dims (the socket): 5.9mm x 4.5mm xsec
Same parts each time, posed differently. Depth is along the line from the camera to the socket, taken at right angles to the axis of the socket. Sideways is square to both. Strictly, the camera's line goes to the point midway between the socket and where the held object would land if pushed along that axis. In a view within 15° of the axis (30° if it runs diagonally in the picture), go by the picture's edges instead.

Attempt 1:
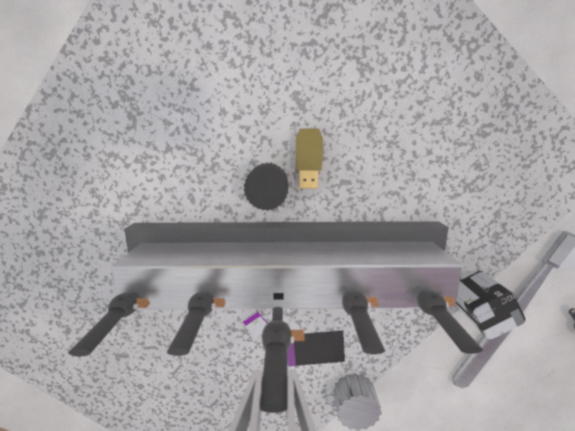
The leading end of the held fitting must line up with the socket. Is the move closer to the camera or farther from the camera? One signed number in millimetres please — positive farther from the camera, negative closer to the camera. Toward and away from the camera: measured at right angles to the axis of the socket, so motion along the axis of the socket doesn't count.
0.0
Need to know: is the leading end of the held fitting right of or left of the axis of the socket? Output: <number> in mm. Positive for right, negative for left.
0.0
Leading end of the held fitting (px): (278, 308)
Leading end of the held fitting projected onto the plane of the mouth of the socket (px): (278, 296)

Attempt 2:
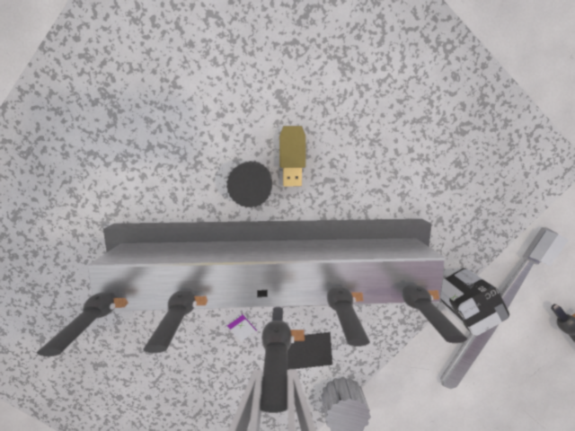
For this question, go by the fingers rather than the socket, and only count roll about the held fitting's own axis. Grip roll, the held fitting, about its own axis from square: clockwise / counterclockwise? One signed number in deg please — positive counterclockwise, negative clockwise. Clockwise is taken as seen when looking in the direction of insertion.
0
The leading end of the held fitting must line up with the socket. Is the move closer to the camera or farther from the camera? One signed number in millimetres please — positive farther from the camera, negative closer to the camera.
-3.4
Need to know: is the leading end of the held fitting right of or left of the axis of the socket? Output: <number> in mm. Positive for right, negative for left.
8.4
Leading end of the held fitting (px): (278, 308)
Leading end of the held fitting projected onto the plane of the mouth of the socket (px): (277, 299)

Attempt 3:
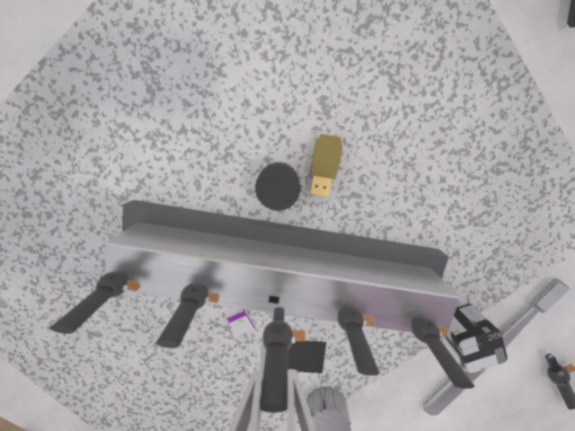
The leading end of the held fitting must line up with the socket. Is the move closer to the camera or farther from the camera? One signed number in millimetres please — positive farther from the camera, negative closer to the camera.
-0.3
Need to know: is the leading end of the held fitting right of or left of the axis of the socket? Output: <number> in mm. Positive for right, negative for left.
3.2
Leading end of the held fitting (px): (279, 308)
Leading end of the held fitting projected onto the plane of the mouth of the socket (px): (279, 300)

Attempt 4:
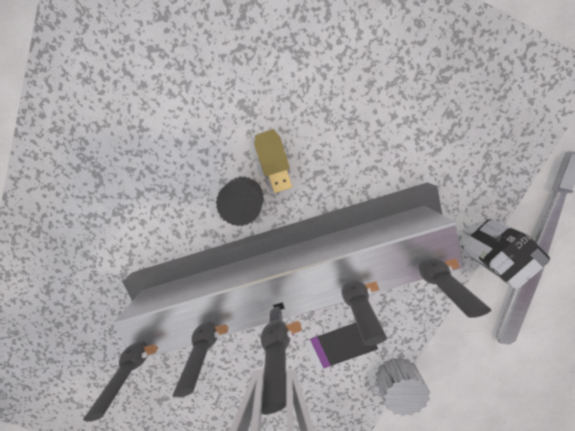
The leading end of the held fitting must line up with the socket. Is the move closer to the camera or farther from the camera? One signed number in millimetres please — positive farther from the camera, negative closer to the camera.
3.2
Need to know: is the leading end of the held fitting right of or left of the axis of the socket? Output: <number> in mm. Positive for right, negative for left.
-1.4
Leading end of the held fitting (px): (276, 308)
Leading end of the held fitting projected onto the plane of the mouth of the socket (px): (276, 301)

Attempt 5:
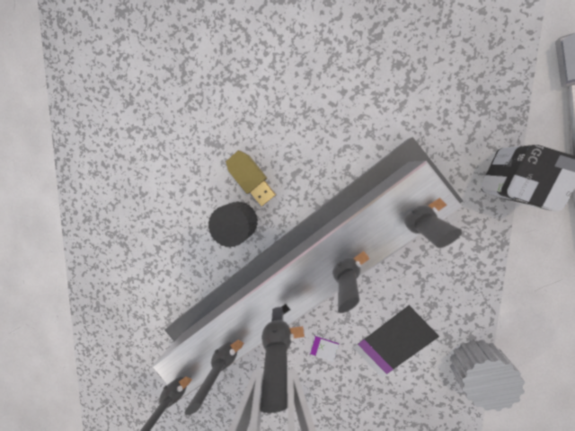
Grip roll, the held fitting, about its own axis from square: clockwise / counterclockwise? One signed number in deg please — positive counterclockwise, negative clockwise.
9
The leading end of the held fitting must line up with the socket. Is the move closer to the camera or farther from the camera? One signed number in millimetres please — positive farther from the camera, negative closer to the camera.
1.5
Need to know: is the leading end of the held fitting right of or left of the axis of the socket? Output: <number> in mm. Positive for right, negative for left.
-3.3
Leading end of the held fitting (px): (278, 308)
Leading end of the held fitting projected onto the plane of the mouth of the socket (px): (279, 304)

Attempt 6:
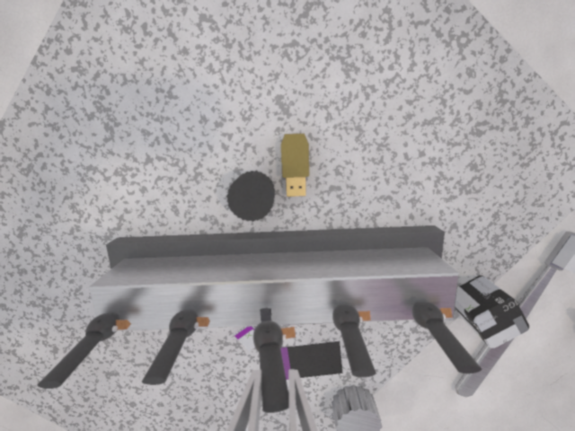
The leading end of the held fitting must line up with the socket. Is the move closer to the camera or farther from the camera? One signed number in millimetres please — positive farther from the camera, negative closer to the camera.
3.2
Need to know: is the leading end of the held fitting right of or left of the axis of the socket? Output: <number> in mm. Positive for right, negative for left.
-0.7
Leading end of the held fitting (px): (264, 309)
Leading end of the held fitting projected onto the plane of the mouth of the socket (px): (265, 306)
